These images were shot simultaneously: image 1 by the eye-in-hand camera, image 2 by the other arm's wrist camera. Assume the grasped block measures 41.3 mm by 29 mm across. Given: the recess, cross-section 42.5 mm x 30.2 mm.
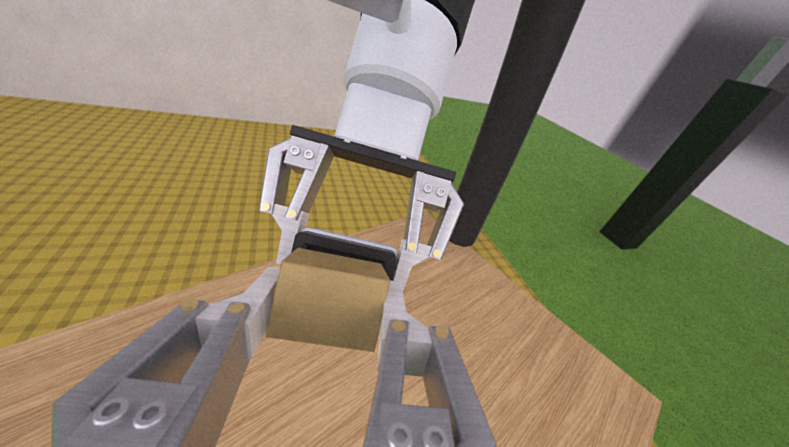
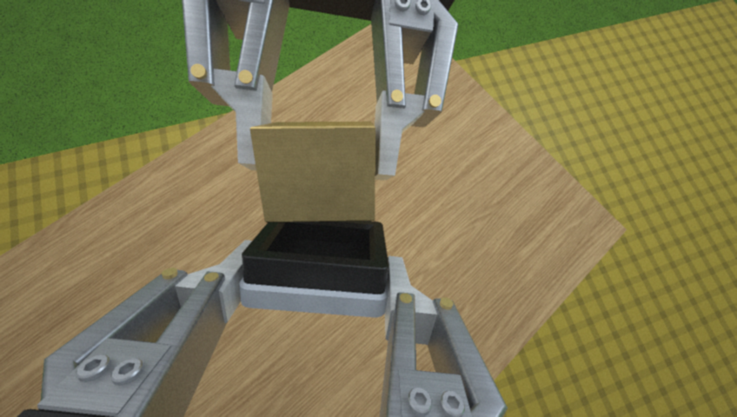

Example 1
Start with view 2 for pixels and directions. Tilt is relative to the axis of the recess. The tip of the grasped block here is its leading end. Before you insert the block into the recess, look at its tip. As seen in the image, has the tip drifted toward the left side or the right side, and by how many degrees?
The right side, 6 degrees
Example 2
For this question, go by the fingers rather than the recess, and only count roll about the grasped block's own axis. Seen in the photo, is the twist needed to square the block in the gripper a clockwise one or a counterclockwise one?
It's a counterclockwise twist.
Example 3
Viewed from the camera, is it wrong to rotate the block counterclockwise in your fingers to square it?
No
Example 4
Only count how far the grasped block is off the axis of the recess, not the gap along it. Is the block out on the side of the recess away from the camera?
No
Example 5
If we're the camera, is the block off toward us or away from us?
toward us
